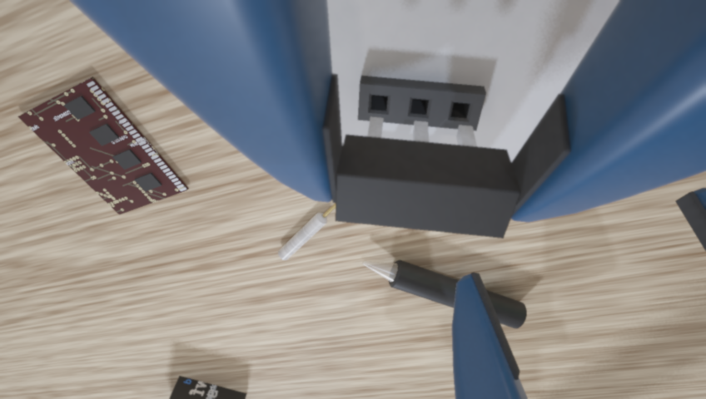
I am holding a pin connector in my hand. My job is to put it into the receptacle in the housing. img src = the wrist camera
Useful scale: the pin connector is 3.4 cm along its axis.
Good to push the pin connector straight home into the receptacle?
Yes. It's lined up and straight, so push it straight in.
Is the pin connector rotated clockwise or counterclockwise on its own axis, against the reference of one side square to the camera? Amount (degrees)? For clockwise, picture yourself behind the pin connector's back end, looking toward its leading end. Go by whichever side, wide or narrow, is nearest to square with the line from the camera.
clockwise, 10°
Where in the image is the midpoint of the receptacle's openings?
[419, 107]
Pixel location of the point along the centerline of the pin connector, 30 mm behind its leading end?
[422, 195]
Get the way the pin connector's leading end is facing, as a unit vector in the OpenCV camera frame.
[0.09, -0.63, 0.77]
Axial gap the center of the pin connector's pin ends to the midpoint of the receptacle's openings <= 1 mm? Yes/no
no
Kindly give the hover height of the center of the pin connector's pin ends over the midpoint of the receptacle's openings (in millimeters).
11.8 mm
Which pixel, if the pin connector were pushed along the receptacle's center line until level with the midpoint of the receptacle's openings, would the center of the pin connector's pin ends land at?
[419, 107]
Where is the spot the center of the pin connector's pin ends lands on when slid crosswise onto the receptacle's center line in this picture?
[420, 127]
